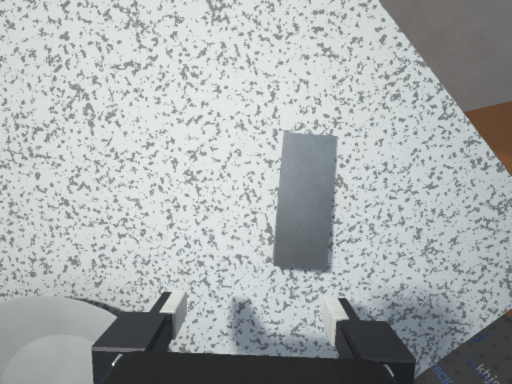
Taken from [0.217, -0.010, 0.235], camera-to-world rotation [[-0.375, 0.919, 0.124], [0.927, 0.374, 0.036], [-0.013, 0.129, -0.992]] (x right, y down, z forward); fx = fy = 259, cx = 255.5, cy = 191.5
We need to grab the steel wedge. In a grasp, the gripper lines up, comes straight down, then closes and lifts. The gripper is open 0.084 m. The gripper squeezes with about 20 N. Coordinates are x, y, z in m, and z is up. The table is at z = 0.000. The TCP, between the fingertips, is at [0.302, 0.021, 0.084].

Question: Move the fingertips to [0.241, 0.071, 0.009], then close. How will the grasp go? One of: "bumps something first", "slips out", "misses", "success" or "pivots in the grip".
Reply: bumps something first

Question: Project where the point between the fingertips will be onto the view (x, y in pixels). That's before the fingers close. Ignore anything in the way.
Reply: [333, 218]
